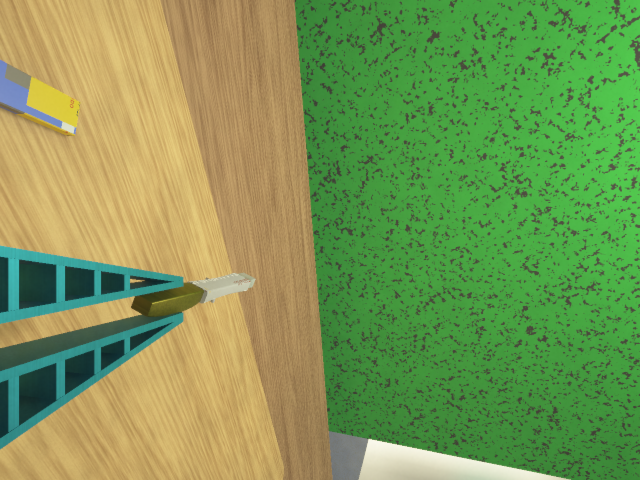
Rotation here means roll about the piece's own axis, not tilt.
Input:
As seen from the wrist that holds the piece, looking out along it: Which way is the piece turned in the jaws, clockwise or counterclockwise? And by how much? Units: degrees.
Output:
clockwise, 24°

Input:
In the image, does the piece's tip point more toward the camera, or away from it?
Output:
away

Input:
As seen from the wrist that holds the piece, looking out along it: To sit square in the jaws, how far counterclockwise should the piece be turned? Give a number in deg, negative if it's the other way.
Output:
24

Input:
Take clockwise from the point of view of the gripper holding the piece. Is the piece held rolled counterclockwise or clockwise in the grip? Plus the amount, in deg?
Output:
clockwise, 24°

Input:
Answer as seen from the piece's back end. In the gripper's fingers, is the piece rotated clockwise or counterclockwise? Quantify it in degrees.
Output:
clockwise, 24°
